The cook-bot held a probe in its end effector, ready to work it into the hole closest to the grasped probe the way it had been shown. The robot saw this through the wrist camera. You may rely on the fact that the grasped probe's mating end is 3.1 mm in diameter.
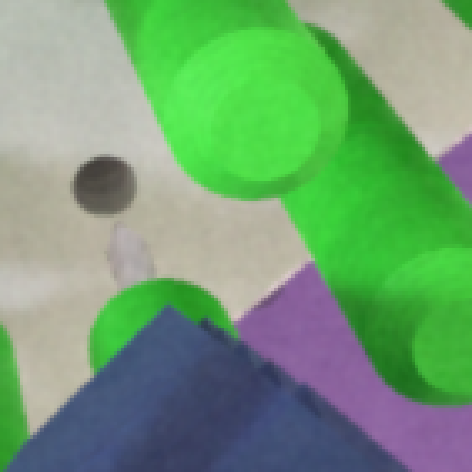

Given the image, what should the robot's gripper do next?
It's lined up and straight, so guide it straight in.
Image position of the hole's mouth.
[104, 186]
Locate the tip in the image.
[117, 224]
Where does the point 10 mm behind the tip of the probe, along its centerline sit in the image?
[139, 285]
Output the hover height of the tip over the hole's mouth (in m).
0.008 m
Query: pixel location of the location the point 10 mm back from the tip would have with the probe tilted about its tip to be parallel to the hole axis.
[138, 286]
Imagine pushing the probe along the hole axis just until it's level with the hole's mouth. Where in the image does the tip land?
[102, 179]
